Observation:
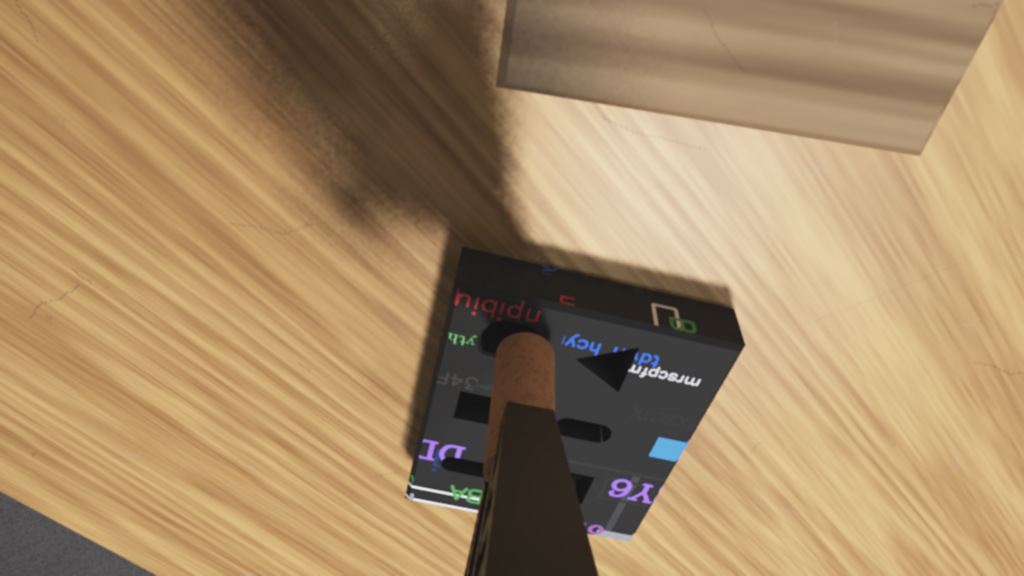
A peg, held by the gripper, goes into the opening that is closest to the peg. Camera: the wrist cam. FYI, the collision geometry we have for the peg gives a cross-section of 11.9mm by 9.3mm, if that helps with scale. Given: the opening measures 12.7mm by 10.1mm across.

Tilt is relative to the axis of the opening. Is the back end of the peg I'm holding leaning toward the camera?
Yes.
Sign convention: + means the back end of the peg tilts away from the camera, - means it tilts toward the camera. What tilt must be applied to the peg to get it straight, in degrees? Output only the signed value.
+4
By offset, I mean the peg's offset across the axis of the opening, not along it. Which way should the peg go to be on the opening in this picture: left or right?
left
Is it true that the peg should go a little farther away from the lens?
Yes
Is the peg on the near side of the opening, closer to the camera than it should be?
Yes
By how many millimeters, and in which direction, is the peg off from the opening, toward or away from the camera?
1.2 mm toward the camera
